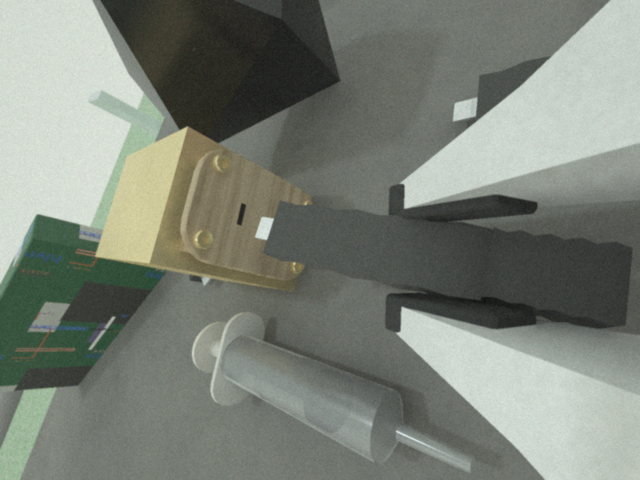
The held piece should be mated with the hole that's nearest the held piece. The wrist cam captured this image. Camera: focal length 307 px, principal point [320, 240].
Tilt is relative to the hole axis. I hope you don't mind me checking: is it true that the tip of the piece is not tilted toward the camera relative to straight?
No
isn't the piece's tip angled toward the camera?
yes
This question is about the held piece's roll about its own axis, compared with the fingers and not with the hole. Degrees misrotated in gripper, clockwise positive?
+14.0°
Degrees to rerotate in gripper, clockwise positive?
-14.0°
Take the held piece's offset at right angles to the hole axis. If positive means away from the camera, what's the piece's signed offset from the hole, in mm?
-2.5 mm
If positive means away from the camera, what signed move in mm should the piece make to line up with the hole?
+2.5 mm
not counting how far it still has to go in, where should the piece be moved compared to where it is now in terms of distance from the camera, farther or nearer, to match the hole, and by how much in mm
farther, 2.5 mm
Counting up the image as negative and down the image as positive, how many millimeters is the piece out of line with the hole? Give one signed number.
+3.9 mm
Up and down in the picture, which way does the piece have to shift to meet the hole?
Up
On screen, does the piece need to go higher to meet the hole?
Yes
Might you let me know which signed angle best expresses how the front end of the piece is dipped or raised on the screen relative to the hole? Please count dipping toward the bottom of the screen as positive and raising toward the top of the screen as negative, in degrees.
-10.1°
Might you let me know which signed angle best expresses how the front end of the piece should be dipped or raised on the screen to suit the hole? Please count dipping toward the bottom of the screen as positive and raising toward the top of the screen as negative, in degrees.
+10.1°
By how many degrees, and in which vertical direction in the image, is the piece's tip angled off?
10.1° up
